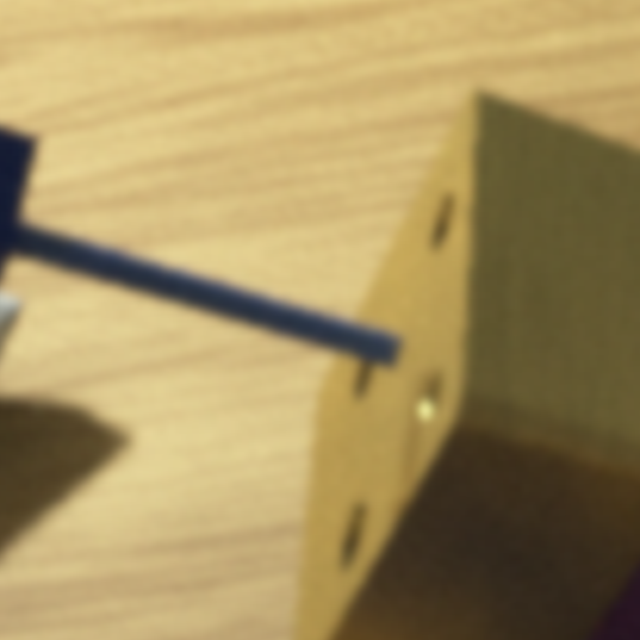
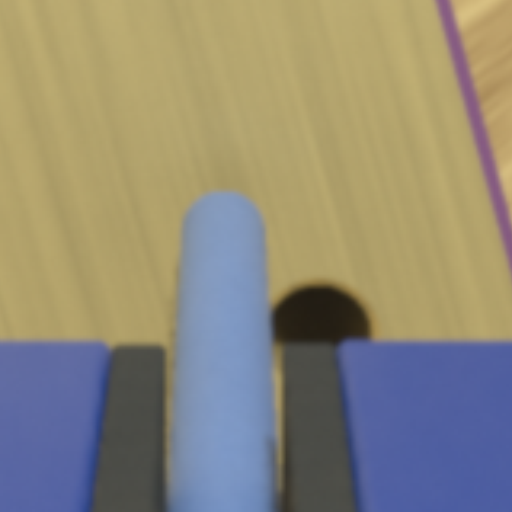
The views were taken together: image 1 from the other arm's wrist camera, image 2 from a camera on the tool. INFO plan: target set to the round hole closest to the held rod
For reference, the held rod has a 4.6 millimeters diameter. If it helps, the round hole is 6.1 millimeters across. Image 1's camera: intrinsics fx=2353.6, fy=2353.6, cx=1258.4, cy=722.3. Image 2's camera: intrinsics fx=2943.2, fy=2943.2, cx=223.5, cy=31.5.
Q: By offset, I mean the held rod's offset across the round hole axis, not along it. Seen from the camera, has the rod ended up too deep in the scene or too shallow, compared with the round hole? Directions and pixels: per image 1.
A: Too deep

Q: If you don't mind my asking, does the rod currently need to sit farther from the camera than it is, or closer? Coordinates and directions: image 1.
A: closer
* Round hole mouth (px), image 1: [432, 394]
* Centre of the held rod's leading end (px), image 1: [397, 353]
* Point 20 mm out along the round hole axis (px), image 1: [270, 347]
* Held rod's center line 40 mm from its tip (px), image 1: [62, 252]
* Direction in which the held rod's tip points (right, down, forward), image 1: [0.81, 0.22, 0.54]
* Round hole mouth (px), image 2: [318, 338]
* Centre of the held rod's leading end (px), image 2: [223, 231]
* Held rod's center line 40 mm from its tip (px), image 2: [223, 469]
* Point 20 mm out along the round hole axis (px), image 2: [331, 452]
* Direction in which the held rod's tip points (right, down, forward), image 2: [0.00, -0.18, 0.98]
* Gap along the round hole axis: 0.4 cm
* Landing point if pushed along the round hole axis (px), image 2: [223, 214]
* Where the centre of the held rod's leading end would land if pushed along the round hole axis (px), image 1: [426, 362]

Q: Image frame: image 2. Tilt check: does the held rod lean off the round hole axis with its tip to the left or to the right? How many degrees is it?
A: 0°

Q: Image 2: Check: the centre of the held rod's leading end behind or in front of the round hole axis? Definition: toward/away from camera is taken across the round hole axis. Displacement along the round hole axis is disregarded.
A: In front
